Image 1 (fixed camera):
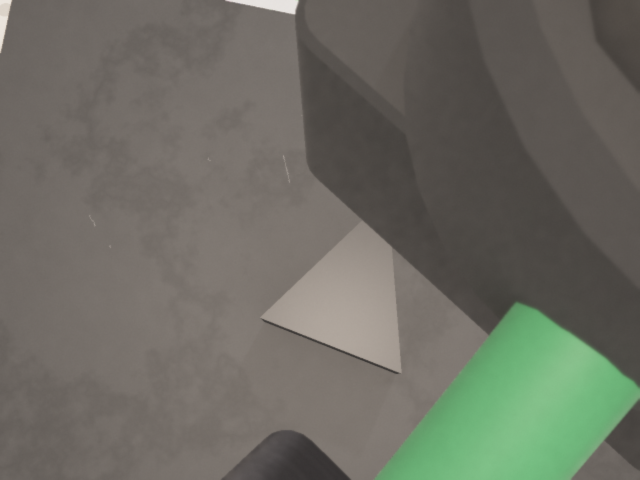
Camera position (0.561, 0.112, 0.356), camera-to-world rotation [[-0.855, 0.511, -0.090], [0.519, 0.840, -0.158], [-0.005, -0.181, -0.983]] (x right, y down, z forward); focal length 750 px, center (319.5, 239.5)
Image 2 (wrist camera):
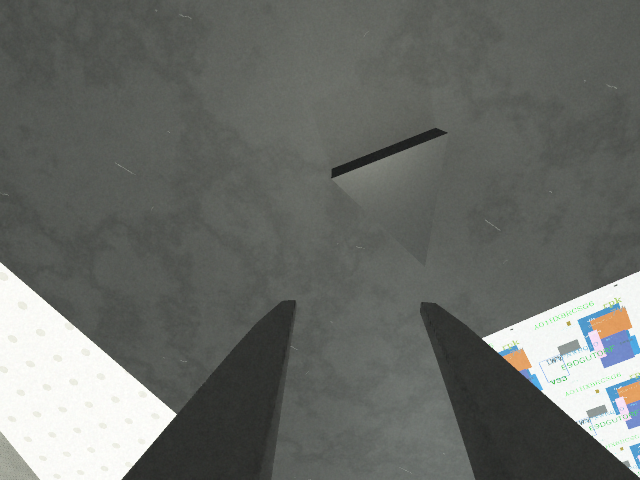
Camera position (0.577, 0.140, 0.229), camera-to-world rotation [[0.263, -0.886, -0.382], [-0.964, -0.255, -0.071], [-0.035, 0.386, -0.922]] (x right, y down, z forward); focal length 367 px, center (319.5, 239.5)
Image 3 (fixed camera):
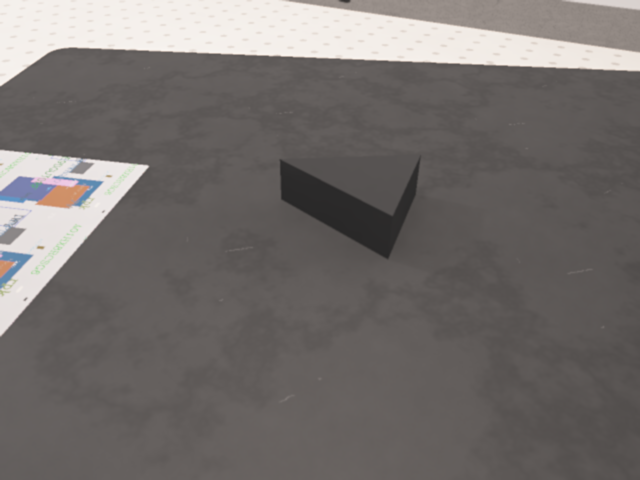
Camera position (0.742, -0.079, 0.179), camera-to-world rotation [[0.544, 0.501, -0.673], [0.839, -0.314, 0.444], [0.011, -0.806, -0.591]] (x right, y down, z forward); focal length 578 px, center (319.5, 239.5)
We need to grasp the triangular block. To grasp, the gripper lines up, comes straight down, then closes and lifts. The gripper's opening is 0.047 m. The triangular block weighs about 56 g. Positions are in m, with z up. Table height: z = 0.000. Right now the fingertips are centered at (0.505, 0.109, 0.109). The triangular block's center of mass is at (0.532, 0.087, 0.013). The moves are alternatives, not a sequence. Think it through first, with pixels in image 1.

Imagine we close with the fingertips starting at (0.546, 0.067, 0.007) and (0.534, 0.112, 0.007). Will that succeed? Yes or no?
Open fingertips: (300, 278) and (374, 347)
Their height above the table: 0.007 m
Way in: a finger hits the triangular block at (374, 349).
Answer: No

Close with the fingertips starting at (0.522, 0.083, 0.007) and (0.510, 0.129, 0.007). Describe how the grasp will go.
Open fingertips: (362, 281) and (437, 350)
Their height above the table: 0.007 m
Way in: a finger hits the triangular block at (367, 272).
Answer: A finger hits the triangular block on the way in.
